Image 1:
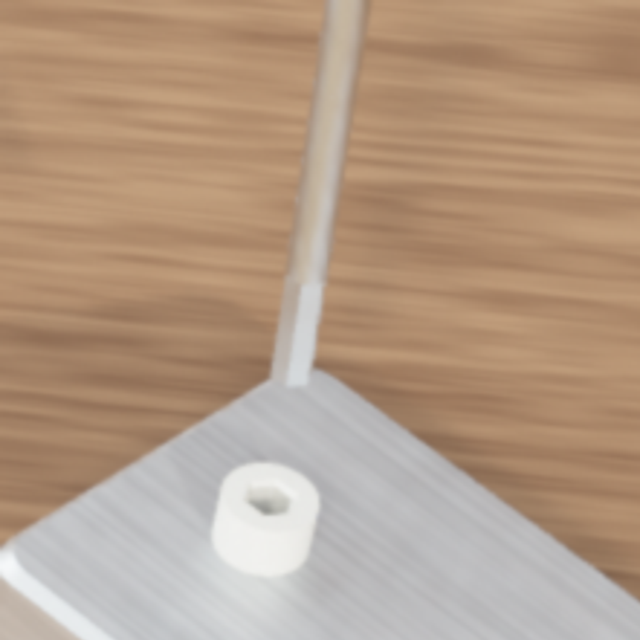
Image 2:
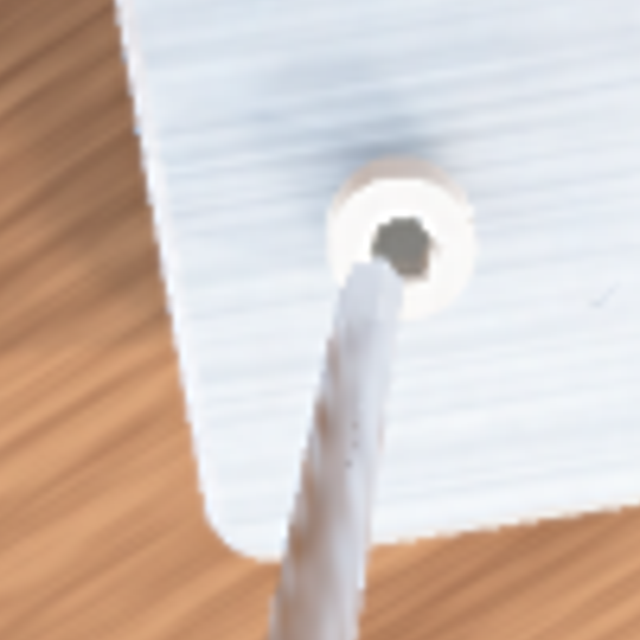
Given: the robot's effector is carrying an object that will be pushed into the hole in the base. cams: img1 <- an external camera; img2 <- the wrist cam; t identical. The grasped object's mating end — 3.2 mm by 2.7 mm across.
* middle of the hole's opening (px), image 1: (270, 497)
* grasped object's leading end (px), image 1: (290, 375)
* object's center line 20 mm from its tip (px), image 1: (323, 161)
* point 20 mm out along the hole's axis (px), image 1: (314, 303)
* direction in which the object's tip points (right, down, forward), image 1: [-0.23, 0.71, 0.67]
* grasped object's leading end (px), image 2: (372, 287)
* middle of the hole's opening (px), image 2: (402, 249)
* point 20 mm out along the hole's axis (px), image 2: (411, 363)
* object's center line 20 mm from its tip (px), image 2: (349, 418)
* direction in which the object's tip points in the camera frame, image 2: [0.06, -0.18, 0.98]
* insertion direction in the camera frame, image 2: [0.00, -0.17, 0.99]
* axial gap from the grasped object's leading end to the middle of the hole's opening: 11 mm
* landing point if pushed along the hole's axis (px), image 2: (369, 229)
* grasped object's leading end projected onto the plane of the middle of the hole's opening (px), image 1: (267, 479)
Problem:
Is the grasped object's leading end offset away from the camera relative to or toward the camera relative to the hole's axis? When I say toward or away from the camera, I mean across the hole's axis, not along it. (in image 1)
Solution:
away
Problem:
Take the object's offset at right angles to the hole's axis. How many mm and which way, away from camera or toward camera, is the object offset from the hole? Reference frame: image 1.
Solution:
2 mm away from the camera.
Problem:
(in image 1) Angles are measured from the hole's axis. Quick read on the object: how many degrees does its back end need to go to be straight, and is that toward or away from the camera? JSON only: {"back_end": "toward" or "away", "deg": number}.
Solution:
{"back_end": "toward", "deg": 2.0}
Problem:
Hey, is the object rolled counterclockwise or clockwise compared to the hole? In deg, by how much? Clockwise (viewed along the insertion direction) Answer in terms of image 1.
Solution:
1.4° clockwise
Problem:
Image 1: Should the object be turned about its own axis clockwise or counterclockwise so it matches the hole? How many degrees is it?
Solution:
1.4° counterclockwise
